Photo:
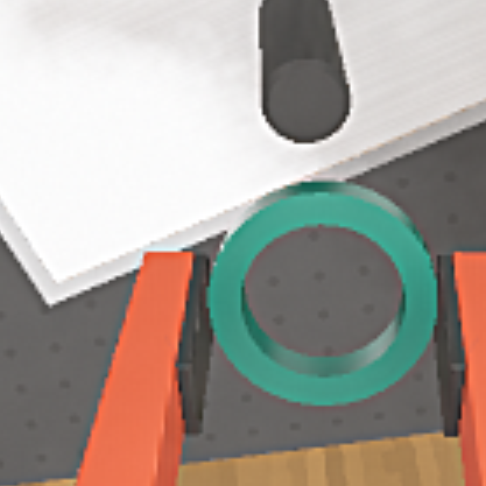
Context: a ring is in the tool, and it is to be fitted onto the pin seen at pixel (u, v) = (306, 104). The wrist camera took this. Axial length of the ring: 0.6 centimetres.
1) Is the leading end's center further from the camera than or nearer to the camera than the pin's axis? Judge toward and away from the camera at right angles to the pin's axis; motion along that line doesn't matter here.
further
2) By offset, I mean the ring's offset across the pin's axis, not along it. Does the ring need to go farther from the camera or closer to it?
Closer to the camera, by 18.8 mm.
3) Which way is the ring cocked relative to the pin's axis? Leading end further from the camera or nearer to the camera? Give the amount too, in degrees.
9° further
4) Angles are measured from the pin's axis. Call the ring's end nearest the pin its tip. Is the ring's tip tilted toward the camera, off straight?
No.
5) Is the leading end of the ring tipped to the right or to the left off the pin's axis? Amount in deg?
3° right
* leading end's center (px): (323, 285)
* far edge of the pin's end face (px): (310, 139)
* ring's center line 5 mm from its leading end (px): (323, 298)
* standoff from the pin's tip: 22.6 mm
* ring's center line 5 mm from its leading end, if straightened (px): (326, 304)
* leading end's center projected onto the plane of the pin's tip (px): (315, 213)
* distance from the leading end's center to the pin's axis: 18.8 mm
